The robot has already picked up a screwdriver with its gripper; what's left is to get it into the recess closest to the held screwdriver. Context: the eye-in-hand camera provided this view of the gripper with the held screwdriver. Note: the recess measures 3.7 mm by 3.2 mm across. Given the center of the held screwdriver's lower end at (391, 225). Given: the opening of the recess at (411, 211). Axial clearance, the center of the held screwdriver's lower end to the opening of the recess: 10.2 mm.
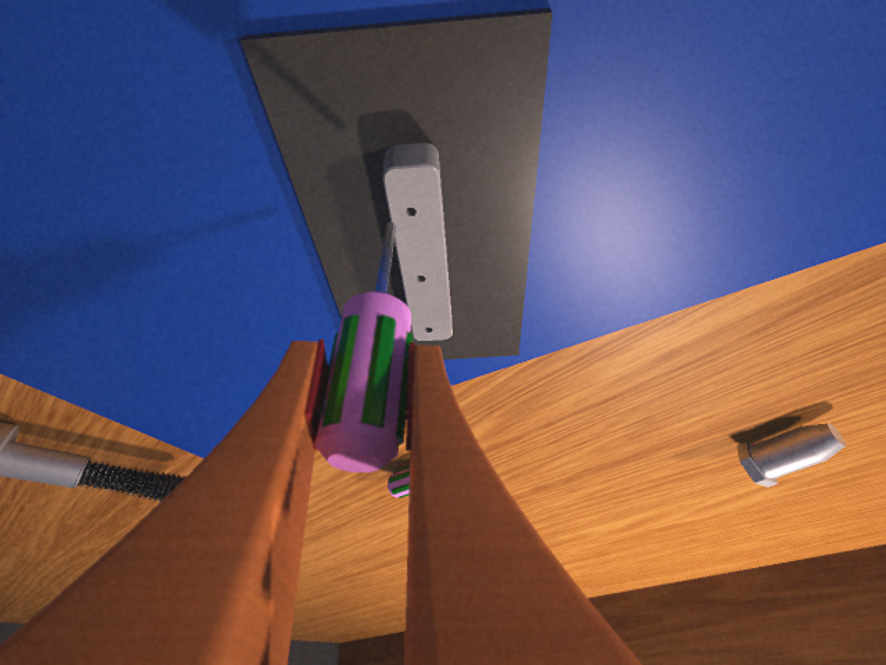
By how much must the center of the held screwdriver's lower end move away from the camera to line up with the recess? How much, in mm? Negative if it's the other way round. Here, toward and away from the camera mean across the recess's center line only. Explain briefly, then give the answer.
Tip at (391, 225), recess at (411, 211)
Gap along the axis ≈ 10.2 mm
Pushed straight in, it lands at (392, 205)
Its miss has a component of 5.4 px closer to the camera
Scale that way ≈ 2.65 px/mm
Offset = 5.4 / 2.65 = 2.0 mm
Answer: 2.0

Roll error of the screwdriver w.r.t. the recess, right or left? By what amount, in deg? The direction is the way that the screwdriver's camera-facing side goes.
Can't tell exactly from this view: somewhere between 1° left and 39° right. I'd look again from closer, or from another side.

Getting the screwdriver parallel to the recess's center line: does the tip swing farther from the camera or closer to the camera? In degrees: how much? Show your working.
Tip at (391, 225)
50 mm back along its center line: (369, 366)
If it were straight, that would be at (381, 360)
The difference has a component of 7.5 px farther from the camera
At about 2.47 px/mm, that's 7.5 / 2.47 = 3.0 mm
Its back end leans asin(3.0 / 50) = 3° that way, so its tip points closer to the camera
Answer: 3° farther

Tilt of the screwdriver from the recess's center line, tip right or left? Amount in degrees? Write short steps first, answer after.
Tip at (391, 225)
50 mm back along its center line: (369, 366)
If it were straight, that would be at (381, 360)
The difference has a component of 12.3 px left
At about 4.3 px/mm, that's 12.3 / 4.3 = 2.9 mm
Its back end leans asin(2.9 / 50) = 3° that way, so its tip points right
Answer: 3° right
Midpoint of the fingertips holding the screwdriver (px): (368, 360)
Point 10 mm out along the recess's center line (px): (410, 231)
